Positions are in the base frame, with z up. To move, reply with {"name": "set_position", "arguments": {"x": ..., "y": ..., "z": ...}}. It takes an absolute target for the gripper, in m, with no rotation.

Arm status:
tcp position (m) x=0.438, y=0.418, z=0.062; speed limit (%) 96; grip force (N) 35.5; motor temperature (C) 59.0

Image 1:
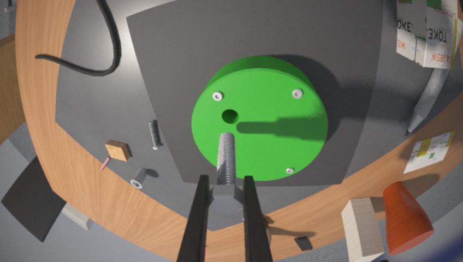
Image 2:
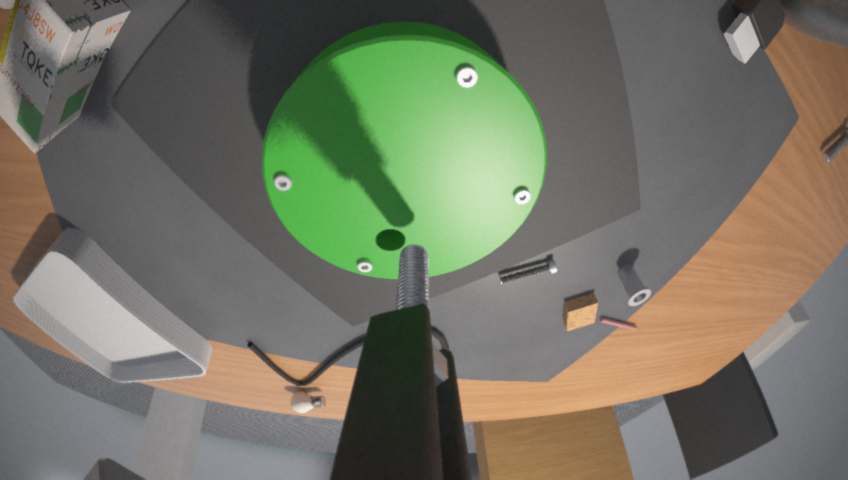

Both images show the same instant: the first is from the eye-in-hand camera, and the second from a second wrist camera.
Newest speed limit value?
96%

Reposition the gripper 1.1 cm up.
{"name": "set_position", "arguments": {"x": 0.438, "y": 0.418, "z": 0.073}}

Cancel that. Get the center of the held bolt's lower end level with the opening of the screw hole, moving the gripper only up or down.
{"name": "set_position", "arguments": {"x": 0.438, "y": 0.418, "z": 0.051}}
